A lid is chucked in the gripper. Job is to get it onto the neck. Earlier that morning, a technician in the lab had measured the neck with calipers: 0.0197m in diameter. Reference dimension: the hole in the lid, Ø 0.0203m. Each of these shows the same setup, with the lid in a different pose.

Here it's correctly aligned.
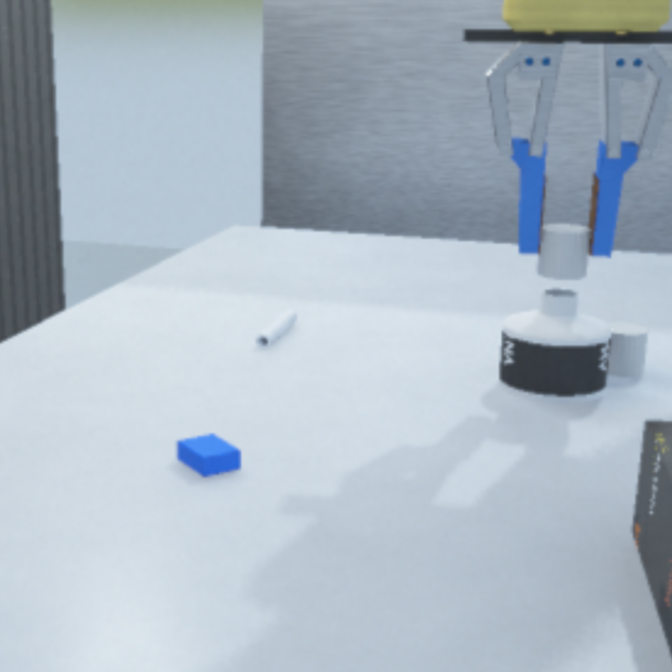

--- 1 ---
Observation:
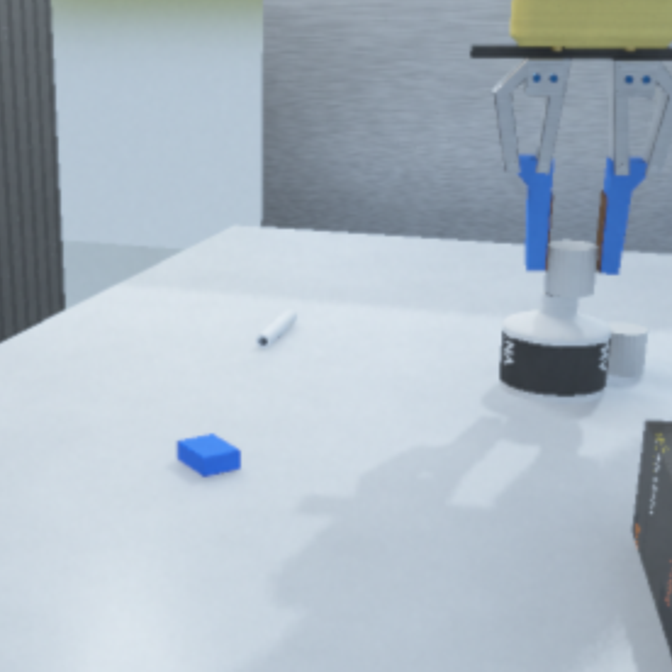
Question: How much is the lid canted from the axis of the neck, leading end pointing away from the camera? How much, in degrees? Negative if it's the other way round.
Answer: 1

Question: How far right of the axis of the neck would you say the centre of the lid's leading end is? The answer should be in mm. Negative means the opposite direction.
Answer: 4.4

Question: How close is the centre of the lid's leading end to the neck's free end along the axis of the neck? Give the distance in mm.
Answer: 2.1 mm

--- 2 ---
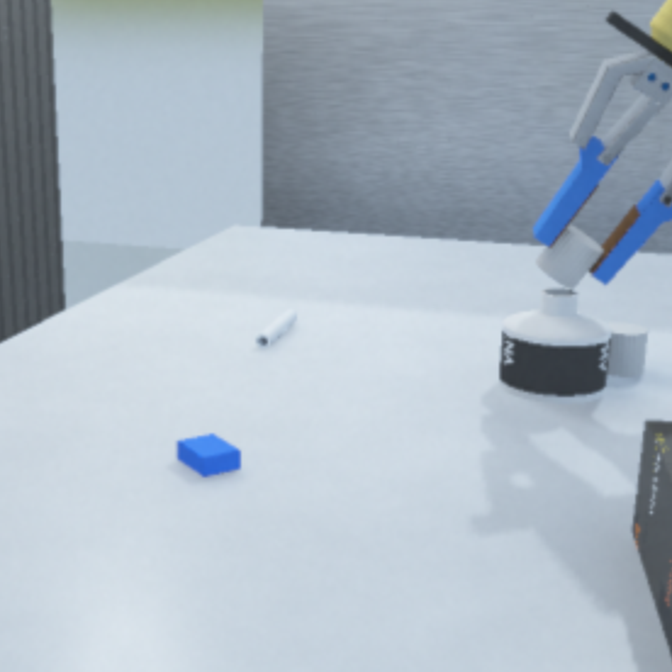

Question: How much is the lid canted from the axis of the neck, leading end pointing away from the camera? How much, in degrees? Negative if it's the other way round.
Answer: 1

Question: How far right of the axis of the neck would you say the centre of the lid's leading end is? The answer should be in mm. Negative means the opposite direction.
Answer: -3.4

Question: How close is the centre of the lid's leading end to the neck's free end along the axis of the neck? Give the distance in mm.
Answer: 7.0 mm

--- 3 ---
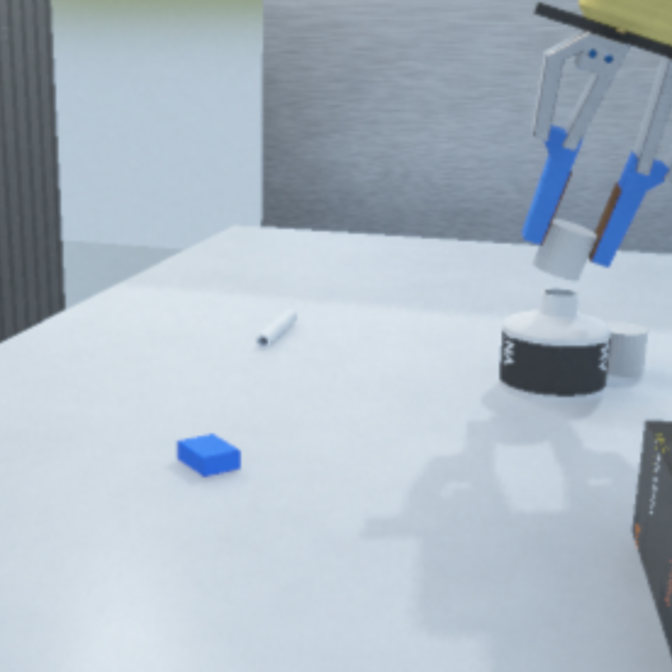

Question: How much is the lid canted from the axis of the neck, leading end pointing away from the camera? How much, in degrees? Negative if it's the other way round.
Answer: 0

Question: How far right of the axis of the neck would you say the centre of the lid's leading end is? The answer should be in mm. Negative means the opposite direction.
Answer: -3.1

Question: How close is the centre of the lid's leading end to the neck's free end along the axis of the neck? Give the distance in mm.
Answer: 11.2 mm

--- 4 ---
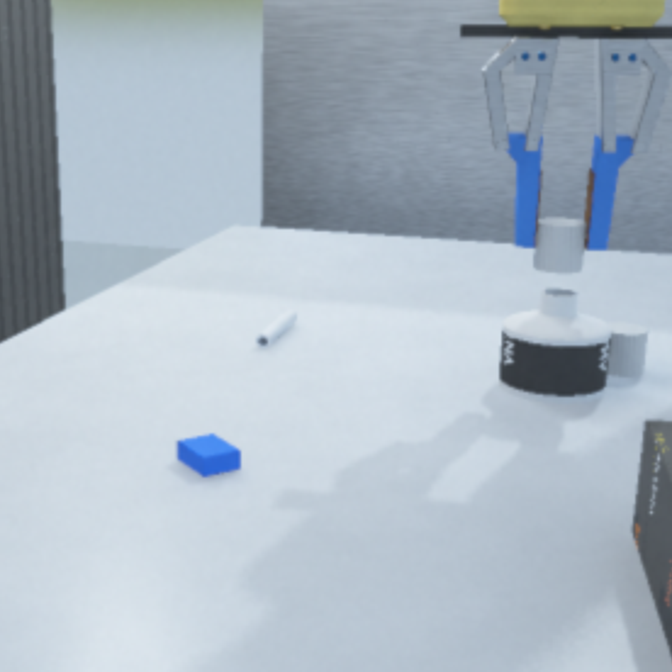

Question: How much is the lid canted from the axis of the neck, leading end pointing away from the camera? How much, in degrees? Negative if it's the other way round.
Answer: 0

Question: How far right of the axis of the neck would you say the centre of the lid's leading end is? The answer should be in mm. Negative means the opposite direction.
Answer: -2.3

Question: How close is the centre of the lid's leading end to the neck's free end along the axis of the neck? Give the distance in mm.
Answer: 11.6 mm

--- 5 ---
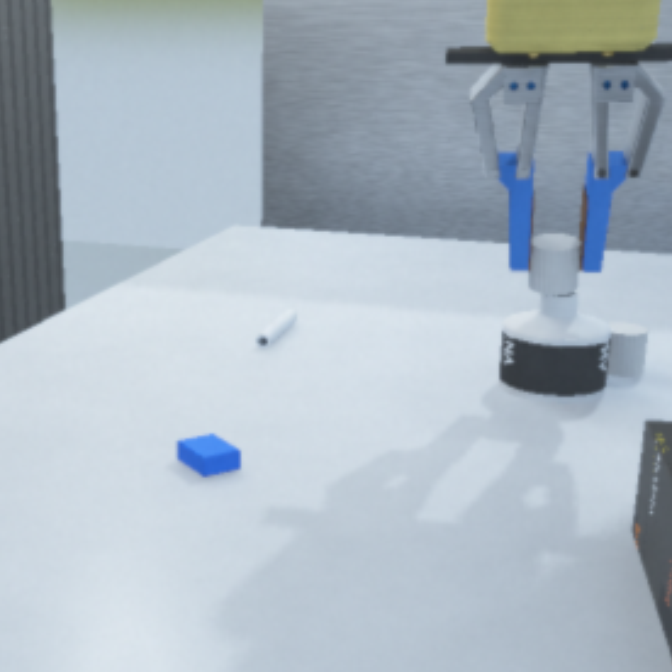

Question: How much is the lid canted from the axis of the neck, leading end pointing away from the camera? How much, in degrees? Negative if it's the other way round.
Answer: 9

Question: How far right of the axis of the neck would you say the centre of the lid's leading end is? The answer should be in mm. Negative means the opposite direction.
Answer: -3.9

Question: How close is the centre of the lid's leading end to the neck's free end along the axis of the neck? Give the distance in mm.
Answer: 3.6 mm

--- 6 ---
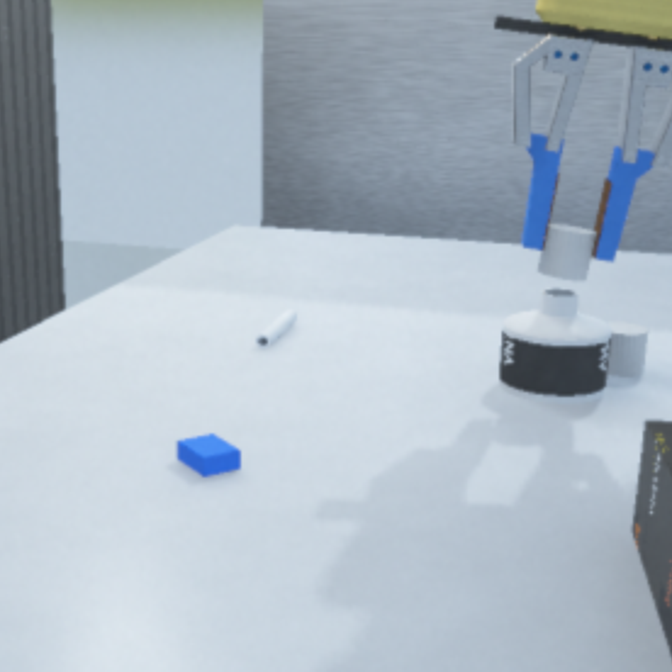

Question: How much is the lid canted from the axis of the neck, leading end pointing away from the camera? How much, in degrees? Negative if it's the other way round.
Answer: -4

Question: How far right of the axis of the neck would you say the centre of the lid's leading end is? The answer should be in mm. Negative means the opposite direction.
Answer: 0.1

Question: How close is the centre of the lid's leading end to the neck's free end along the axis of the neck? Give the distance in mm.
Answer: 9.9 mm

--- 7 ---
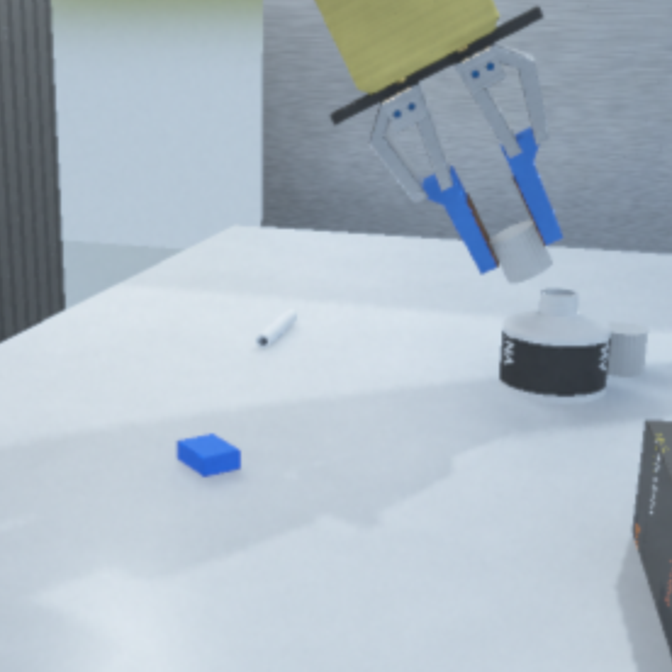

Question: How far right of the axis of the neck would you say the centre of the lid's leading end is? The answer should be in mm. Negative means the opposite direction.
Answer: -16.0

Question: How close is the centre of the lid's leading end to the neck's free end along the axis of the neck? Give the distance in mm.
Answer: 8.2 mm
